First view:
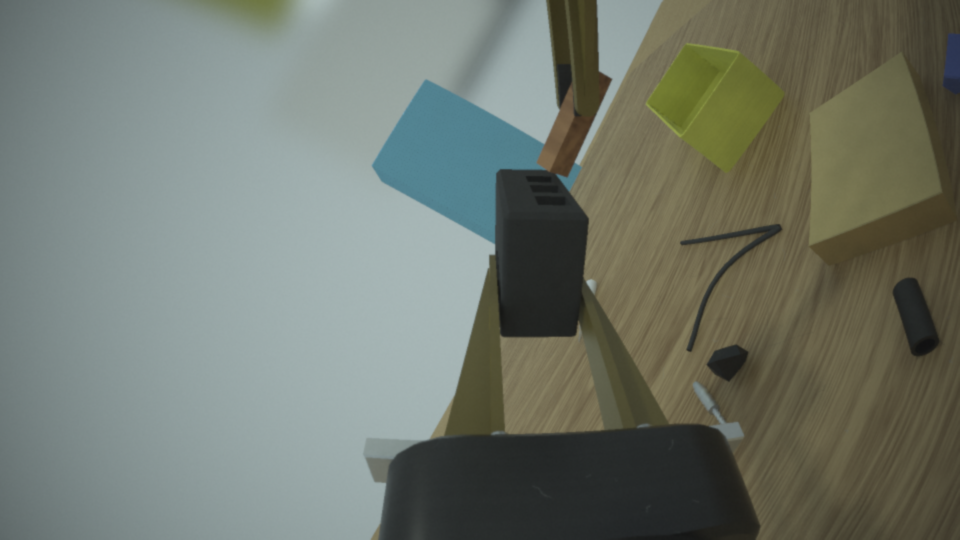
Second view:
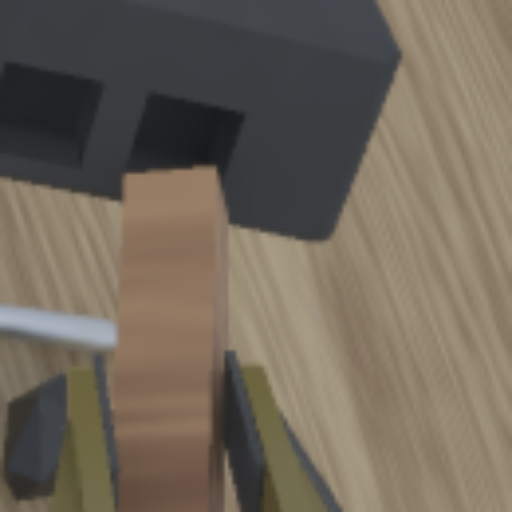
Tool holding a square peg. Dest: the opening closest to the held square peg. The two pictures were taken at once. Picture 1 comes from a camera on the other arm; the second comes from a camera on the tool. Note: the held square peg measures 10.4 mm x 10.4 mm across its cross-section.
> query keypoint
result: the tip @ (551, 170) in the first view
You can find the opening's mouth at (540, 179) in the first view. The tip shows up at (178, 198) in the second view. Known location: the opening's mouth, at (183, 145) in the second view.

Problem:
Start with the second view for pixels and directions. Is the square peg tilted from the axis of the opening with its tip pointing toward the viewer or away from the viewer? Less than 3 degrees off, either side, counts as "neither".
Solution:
Toward
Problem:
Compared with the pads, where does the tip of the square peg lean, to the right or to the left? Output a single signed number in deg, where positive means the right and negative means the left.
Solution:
6
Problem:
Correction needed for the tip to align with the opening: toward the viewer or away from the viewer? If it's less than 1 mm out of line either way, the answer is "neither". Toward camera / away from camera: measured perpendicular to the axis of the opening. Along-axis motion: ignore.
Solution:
Toward
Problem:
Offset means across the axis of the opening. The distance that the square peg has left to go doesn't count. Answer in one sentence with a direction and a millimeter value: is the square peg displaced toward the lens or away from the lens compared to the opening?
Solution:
It is displaced 4.6 mm away from the lens.
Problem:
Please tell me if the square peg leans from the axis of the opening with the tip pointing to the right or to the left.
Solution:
Right
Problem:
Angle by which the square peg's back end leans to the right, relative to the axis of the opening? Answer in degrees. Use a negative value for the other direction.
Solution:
-10
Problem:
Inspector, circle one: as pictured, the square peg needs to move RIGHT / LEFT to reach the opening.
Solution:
Right
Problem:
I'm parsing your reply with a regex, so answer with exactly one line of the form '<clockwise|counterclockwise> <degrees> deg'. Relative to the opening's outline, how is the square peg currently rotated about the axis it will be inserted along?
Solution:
counterclockwise 27 deg
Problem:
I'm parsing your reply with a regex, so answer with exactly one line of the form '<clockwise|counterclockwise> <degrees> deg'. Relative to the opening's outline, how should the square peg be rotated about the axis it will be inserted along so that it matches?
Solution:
clockwise 27 deg
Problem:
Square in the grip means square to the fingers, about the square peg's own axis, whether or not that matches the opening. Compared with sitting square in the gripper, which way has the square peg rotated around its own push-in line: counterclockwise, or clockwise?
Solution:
It has rotated counterclockwise, by 15 degrees.
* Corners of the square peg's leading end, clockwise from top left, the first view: (536, 162), (554, 168), (567, 177), (549, 171)
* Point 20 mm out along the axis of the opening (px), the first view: (541, 132)
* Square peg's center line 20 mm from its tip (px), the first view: (571, 127)
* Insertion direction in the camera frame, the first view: [0.00, 0.91, 0.42]
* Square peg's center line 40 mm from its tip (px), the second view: (166, 504)
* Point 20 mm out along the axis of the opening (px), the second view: (202, 237)
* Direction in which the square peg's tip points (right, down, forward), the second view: [0.10, -0.86, 0.50]
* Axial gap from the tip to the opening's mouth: 3.9 mm
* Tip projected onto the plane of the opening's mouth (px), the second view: (174, 181)
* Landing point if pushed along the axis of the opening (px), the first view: (551, 179)
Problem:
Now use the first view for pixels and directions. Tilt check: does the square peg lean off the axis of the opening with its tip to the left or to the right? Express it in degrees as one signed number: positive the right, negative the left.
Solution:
-21
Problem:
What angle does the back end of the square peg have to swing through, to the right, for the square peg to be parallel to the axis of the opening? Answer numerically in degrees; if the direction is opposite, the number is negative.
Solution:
-21
